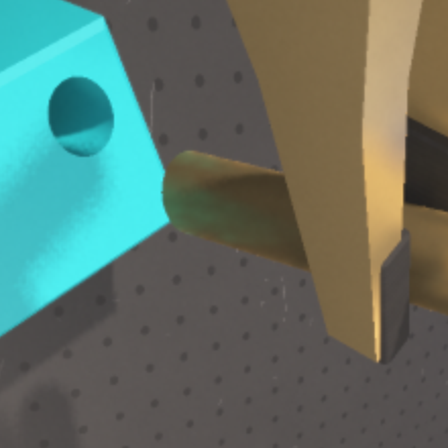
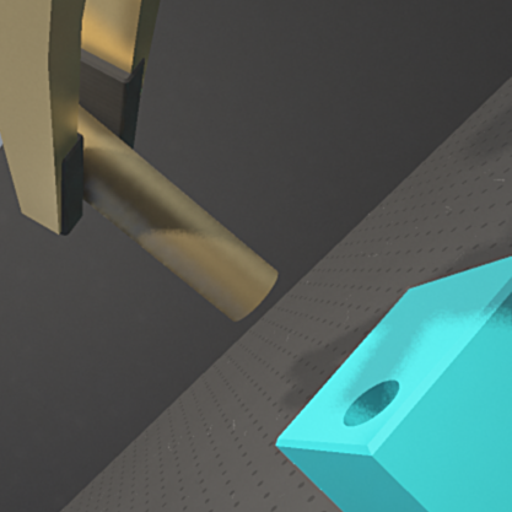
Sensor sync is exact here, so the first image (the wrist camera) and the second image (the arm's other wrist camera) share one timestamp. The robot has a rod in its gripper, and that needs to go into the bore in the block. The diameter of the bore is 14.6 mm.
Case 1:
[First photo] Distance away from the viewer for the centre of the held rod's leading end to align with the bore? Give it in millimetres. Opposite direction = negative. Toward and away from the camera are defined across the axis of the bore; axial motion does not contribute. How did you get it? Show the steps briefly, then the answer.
The first photo: leading end at (192, 193), bore at (81, 117)
The second photo: leading end at (254, 296), bore at (370, 403)
Let g be the gap along the axis, d the offset away from the first photo's camera, and s the offset downward in the first photo
s ≈ 3.1 mm
In the first photo it looks 20.9 mm out along the axis: 0.52 g + 0.85 d - 0.01 s = 20.9
In the second photo it looks 34.1 mm out along the axis: 0.92 g + 0.16 d + 0.36 s = 34.1
Solving: g = 35.3 mm, d = 3.0 mm
=> -3.0
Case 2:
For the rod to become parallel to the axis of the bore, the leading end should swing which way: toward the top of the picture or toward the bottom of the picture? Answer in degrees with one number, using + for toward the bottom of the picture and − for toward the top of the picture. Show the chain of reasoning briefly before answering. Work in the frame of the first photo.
Leading end at (192, 193)
50 mm back along its center line: (400, 251)
If it were straight, that would be at (378, 291)
The difference has a component of 46.1 px toward the top of the picture
At about 6.55 px/mm, that's 46.1 / 6.55 = 7.0 mm
Its tail end leans asin(7.0 / 50) = 8° that way, so its leading end points toward the bottom of the picture
=> -8
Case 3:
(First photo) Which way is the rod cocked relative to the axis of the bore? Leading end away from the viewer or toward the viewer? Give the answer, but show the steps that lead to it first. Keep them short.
If it were straight, the rod would be seen about 39° from end-on
It's seen about 41° from end-on
Its tail end leans 41 - 39 = 2° away from the viewer, so its leading end points toward the viewer
=> toward
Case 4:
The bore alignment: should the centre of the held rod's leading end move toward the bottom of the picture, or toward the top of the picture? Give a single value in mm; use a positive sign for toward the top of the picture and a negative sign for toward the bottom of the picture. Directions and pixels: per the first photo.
3.1
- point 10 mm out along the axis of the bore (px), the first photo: (109, 131)
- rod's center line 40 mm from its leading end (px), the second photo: (116, 182)
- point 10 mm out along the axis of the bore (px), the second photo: (339, 372)
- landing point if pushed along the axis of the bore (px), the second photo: (360, 402)
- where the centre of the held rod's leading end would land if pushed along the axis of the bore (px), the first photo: (89, 139)
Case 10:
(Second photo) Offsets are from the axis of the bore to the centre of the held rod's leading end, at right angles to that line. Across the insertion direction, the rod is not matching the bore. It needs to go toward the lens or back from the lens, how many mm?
Toward the lens, 4.1 mm.
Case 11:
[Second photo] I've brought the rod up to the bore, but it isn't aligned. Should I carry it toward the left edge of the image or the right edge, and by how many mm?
The right edge, 1.4 mm
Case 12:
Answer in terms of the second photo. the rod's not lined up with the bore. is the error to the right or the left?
to the left
